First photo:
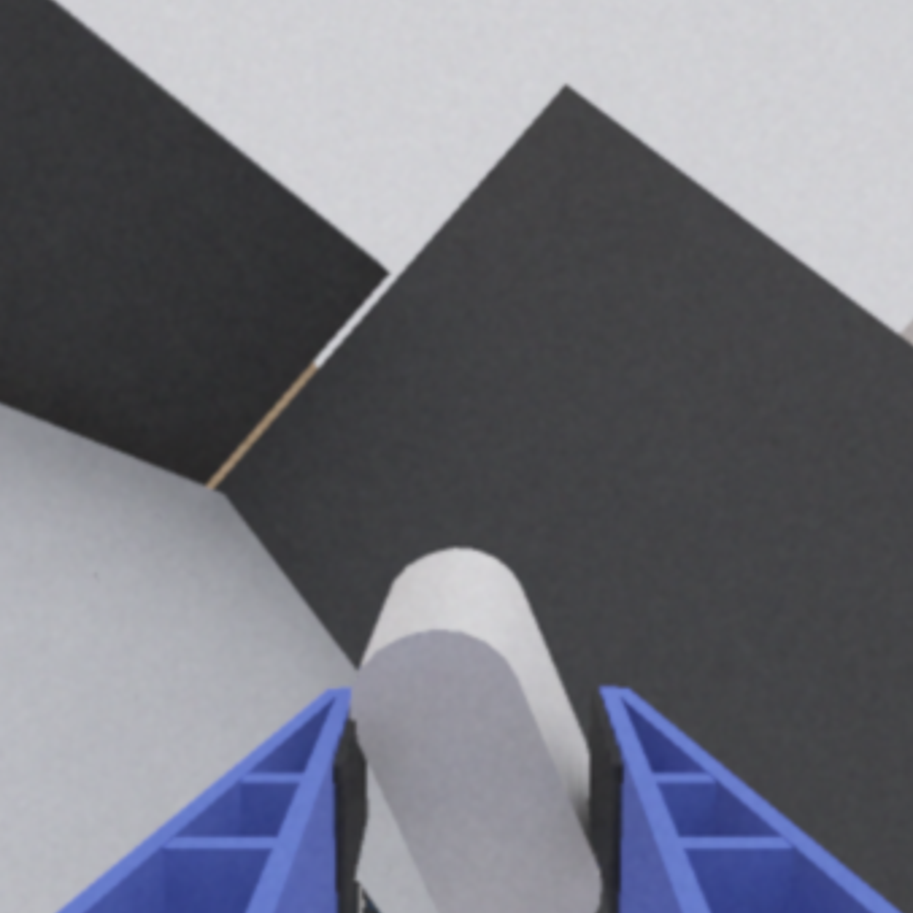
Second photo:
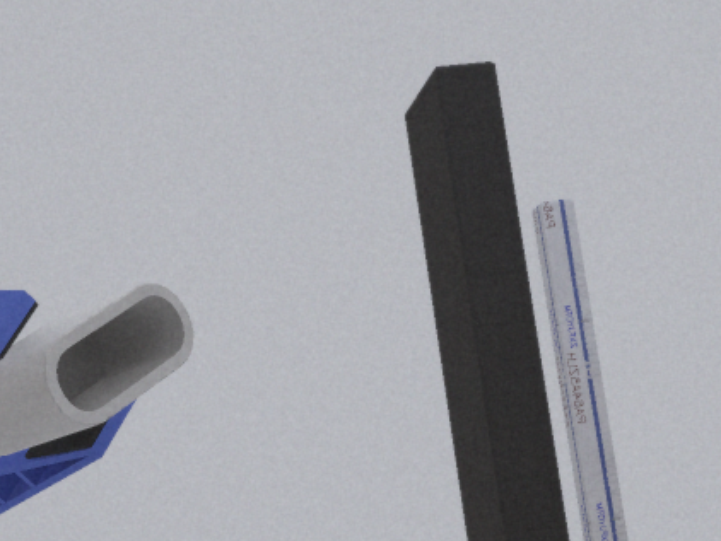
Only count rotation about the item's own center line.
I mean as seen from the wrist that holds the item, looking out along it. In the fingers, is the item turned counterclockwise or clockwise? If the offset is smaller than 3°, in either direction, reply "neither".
Counterclockwise
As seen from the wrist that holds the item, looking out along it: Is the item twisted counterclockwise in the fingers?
Yes
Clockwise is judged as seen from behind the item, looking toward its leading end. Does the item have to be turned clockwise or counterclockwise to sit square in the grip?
Clockwise
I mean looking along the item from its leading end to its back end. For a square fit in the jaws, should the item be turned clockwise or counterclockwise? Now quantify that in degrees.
Counterclockwise, 22.2°
